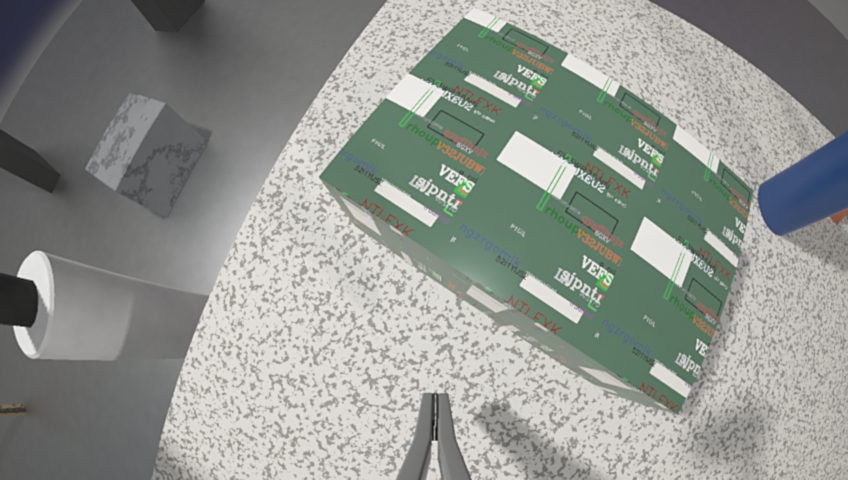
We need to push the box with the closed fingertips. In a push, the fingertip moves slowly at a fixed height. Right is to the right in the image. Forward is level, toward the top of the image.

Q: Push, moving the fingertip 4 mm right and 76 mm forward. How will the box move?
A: It slides, and turns clockwise by about 15° (seen from above).

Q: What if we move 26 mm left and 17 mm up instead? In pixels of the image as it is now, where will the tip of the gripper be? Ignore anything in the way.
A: (363, 410)

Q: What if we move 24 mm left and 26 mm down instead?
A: (386, 392)

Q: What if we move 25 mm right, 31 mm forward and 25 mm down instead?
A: (488, 329)

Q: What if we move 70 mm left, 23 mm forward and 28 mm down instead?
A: (296, 341)

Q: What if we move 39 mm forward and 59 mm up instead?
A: (434, 295)
